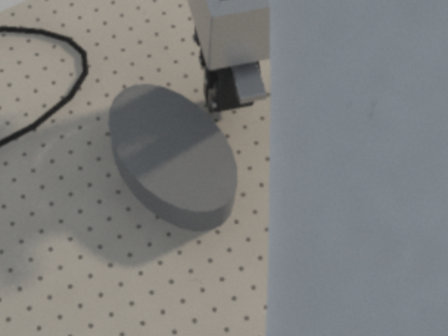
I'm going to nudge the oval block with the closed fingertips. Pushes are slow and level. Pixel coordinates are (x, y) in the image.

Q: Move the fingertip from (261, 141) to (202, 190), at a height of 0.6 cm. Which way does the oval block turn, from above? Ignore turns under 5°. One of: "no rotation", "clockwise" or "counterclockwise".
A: clockwise
